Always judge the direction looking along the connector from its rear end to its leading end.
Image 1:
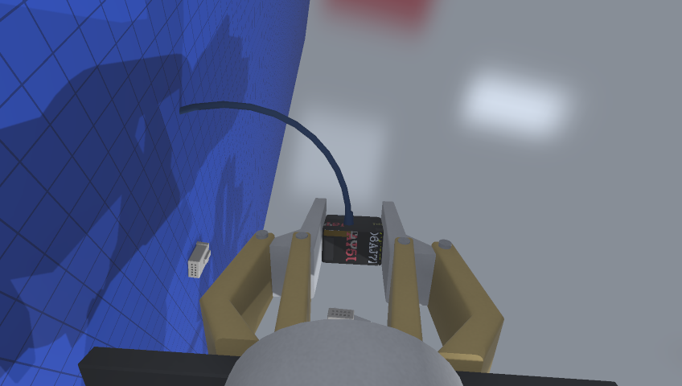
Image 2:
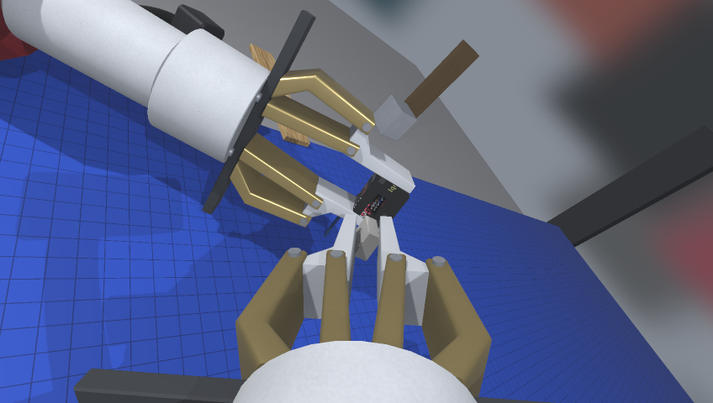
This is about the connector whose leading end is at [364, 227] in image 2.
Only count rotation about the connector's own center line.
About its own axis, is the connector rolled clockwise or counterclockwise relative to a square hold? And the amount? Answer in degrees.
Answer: 29 deg clockwise
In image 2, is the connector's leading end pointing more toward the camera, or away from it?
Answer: away
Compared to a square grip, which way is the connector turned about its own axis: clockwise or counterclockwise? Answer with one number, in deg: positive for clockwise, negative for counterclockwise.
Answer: +29
